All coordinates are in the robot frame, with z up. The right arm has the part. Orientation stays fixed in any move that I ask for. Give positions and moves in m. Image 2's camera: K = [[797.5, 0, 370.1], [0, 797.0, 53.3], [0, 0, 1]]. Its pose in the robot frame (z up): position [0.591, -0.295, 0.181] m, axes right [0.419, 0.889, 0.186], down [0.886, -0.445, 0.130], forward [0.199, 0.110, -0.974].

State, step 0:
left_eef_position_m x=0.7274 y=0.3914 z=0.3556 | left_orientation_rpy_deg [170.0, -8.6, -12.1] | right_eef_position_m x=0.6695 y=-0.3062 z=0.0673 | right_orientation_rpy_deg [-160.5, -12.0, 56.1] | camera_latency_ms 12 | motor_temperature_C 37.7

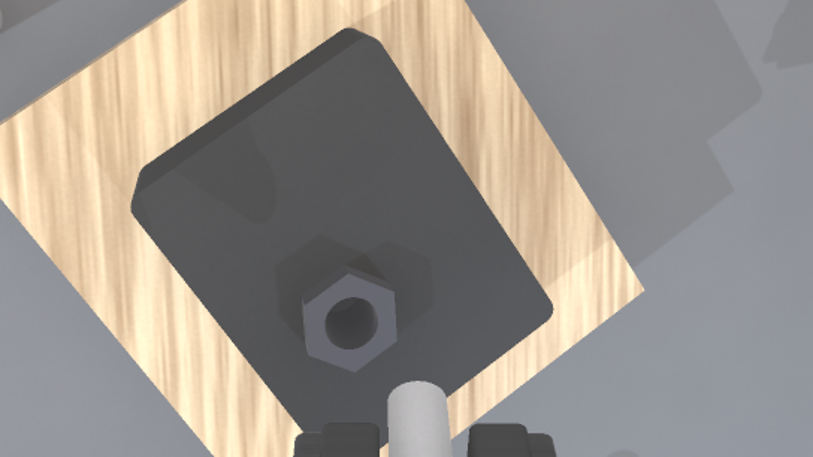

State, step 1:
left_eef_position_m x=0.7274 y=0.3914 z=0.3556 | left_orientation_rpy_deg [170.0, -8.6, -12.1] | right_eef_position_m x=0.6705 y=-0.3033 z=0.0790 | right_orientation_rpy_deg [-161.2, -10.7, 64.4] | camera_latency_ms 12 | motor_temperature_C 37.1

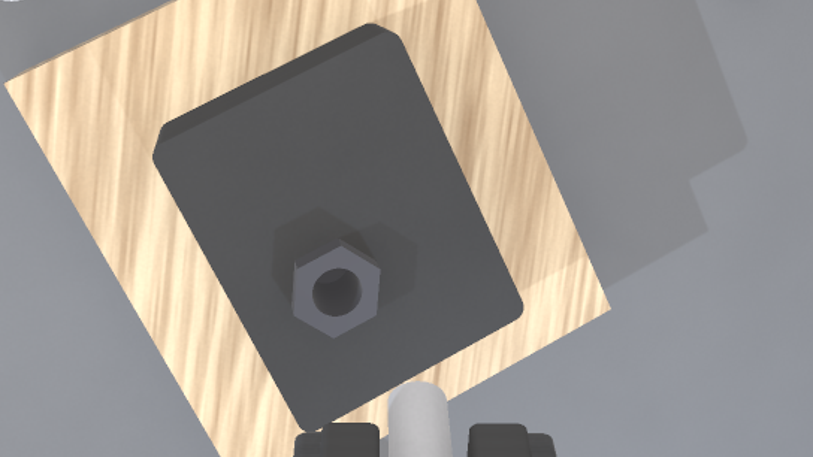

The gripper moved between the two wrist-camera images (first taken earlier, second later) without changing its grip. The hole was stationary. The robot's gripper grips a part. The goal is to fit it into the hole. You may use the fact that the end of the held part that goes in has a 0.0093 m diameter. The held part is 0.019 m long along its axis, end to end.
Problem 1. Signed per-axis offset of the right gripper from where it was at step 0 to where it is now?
x=0.0010 y=0.0029 z=0.0117
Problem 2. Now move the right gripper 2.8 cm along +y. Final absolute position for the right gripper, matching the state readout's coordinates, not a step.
x=0.6705 y=-0.2753 z=0.0790
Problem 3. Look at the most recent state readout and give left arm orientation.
[170.0, -8.6, -12.1]
